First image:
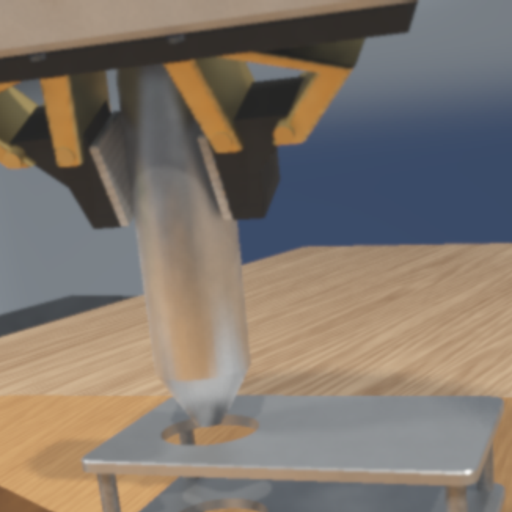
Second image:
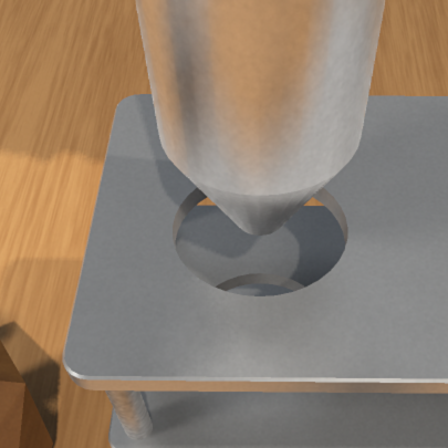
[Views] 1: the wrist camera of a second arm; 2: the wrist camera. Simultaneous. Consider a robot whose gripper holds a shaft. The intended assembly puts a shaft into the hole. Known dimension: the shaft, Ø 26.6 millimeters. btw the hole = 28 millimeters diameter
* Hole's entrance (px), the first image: (210, 429)
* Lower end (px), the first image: (209, 422)
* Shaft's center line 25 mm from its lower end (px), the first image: (199, 335)
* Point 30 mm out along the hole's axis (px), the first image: (197, 324)
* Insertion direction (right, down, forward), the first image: [0.09, 0.94, 0.33]
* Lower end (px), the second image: (260, 217)
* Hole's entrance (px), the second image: (260, 227)
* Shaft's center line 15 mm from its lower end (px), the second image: (260, 131)
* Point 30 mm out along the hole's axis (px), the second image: (259, 26)
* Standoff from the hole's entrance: 1.9 mm
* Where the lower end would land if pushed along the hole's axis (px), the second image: (260, 226)
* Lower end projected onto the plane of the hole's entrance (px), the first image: (210, 429)
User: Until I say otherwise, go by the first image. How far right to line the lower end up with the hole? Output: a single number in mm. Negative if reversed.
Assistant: -0.1
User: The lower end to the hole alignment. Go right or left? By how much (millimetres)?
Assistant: 0.1 mm left
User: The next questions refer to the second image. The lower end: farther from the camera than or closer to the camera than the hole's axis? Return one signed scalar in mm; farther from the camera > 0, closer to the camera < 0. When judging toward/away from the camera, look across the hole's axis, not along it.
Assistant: 0.2
